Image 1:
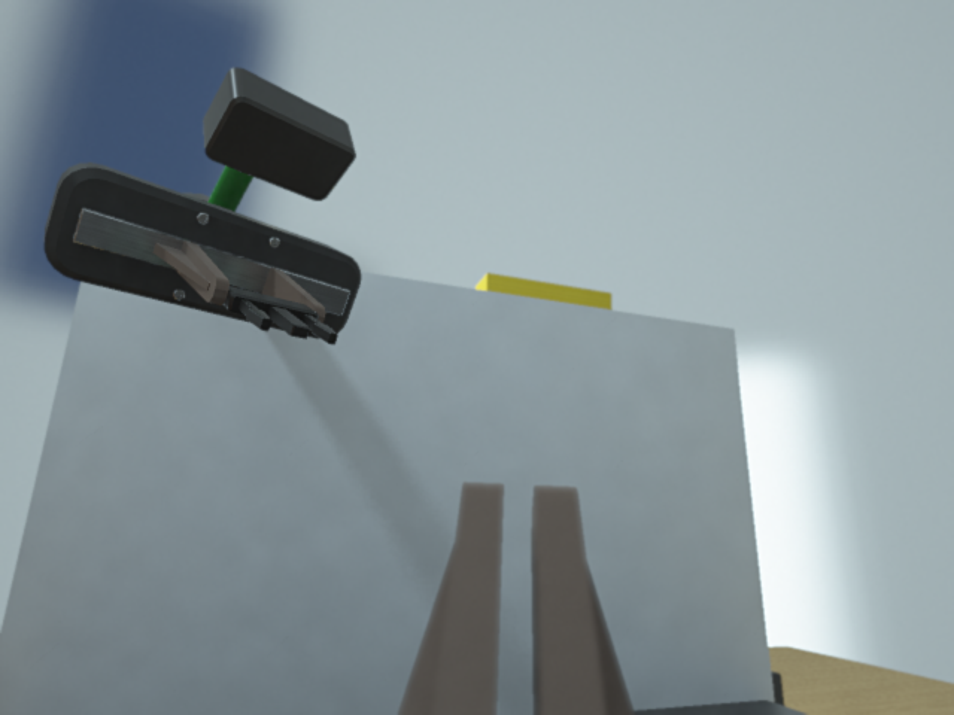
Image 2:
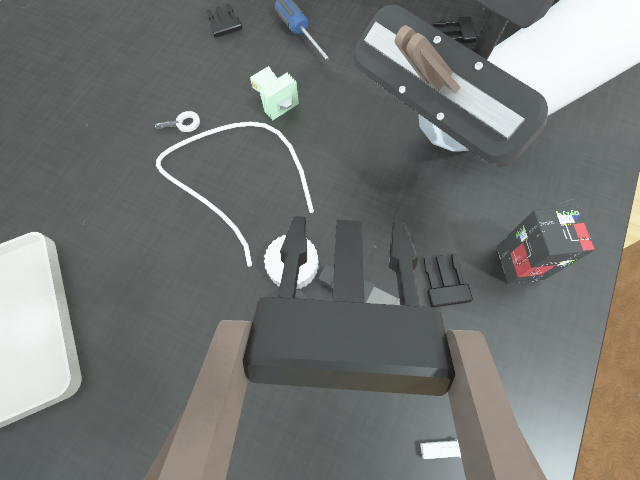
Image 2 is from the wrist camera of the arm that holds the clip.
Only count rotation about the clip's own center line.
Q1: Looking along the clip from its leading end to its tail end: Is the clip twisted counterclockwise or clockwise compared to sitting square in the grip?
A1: counterclockwise

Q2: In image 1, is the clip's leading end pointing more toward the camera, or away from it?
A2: toward

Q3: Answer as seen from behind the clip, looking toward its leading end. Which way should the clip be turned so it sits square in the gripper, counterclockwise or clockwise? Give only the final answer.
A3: counterclockwise
